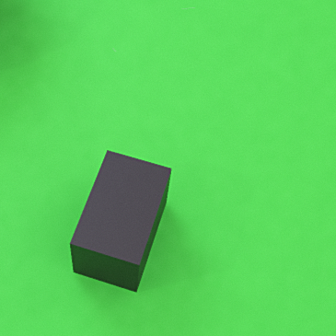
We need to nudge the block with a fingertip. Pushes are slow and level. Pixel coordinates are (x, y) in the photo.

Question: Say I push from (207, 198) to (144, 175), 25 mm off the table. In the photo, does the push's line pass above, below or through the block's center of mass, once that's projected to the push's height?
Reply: Above it

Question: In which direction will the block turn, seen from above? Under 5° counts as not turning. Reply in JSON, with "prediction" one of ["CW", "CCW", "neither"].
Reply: {"prediction": "CCW"}
